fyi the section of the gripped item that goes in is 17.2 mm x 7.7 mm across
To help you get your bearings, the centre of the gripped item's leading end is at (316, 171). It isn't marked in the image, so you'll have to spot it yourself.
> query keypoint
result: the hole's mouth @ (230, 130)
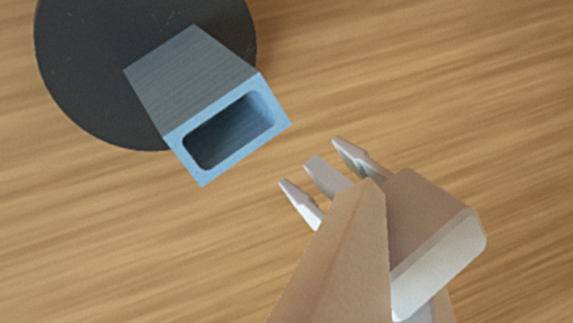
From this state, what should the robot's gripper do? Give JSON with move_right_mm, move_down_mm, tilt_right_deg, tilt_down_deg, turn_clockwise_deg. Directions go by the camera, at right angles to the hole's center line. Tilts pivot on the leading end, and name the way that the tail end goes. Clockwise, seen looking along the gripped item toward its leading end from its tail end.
{"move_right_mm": -14.5, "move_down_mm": -8.0, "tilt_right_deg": -6, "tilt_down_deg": -3, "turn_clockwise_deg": 1}

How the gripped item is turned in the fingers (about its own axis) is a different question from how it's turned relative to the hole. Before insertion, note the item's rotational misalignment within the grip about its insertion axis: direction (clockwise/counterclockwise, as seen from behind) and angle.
Clockwise, 7°

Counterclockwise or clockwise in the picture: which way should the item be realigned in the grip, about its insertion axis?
counterclockwise

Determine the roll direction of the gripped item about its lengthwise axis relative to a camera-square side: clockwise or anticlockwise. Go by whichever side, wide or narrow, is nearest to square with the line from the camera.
clockwise

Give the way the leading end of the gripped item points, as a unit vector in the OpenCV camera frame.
[-0.53, -0.41, 0.74]

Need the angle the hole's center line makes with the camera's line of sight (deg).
23°

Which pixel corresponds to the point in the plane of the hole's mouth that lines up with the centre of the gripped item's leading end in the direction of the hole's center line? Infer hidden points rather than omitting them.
(299, 155)

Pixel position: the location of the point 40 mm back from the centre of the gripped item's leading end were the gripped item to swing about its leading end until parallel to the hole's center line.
(414, 262)
